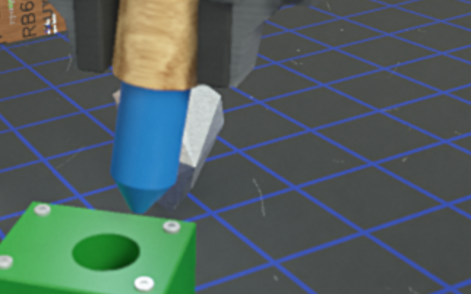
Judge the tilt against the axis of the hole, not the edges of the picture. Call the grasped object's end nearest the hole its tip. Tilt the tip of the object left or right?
Right

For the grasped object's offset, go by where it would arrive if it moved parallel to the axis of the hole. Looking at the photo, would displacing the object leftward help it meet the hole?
Yes

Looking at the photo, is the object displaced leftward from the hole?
No

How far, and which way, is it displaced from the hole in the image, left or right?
8.8 mm right

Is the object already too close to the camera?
No

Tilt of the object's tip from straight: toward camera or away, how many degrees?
Toward, 4°

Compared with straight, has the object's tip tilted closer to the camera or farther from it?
Closer to the camera.
